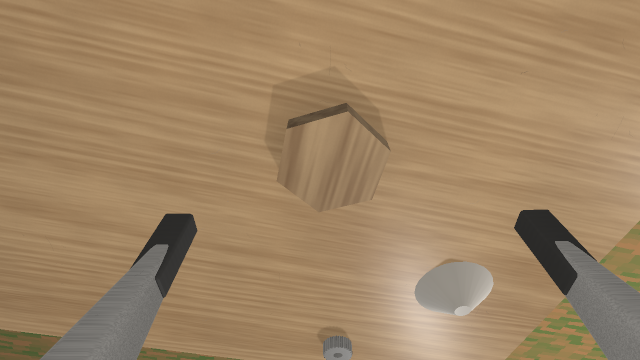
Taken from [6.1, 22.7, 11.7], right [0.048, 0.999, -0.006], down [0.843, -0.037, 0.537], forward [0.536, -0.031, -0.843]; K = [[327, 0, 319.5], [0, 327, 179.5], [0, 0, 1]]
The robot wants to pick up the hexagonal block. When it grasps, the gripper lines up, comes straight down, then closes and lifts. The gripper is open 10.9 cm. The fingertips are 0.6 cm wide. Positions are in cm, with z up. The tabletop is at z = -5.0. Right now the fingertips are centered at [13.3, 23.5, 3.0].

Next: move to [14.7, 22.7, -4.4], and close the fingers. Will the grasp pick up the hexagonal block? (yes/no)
yes

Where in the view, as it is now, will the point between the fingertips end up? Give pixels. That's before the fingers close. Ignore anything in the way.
[328, 155]

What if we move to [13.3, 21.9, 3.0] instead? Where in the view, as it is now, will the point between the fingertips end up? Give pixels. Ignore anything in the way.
[307, 222]

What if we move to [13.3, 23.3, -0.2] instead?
[343, 172]
